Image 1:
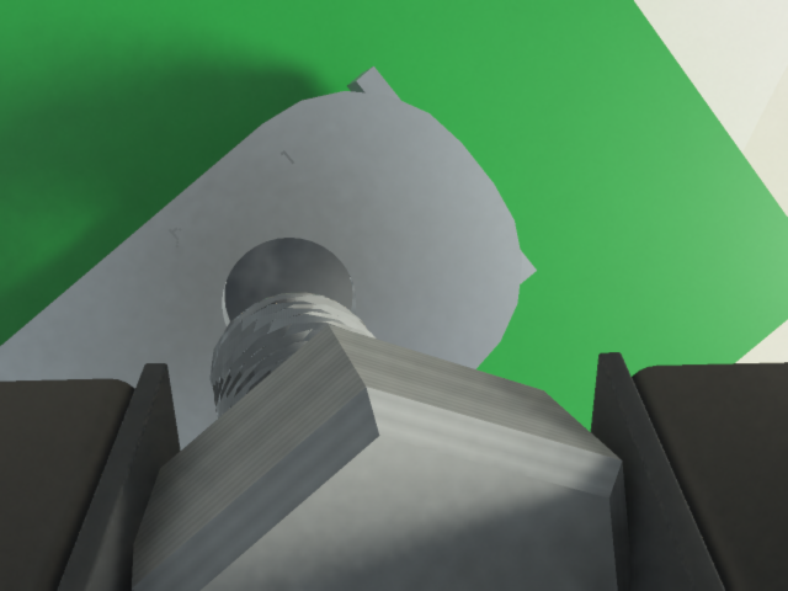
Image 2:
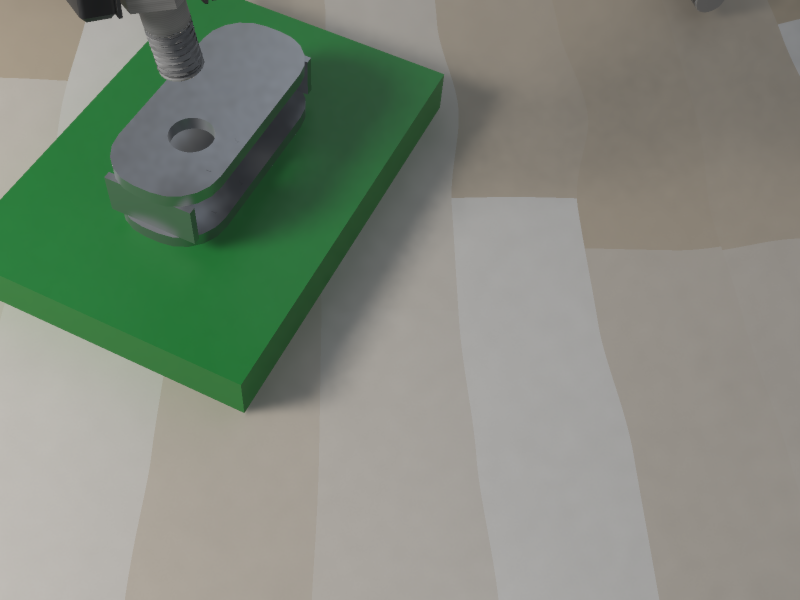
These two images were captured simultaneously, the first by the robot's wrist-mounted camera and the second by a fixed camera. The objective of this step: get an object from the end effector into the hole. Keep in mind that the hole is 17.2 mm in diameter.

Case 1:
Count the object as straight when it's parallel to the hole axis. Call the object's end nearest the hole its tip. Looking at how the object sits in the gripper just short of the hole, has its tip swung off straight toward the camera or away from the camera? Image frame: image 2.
Its tip has swung 3° toward the camera.
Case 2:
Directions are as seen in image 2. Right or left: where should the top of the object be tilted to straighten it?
right
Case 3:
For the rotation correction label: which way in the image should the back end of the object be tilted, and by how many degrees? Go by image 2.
Right, 7°
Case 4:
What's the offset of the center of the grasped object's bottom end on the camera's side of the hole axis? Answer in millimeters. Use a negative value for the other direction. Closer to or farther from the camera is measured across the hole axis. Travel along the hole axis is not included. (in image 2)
0.0
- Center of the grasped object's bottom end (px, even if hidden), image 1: (294, 369)
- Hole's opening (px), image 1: (289, 303)
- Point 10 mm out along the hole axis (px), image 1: (290, 319)
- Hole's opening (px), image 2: (191, 134)
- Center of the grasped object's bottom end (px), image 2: (181, 66)
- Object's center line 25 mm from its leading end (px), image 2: (162, 6)
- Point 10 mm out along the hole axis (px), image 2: (188, 115)
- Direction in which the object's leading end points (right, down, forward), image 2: [0.07, 0.58, 0.81]
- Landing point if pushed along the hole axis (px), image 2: (191, 134)
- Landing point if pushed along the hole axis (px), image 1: (289, 303)
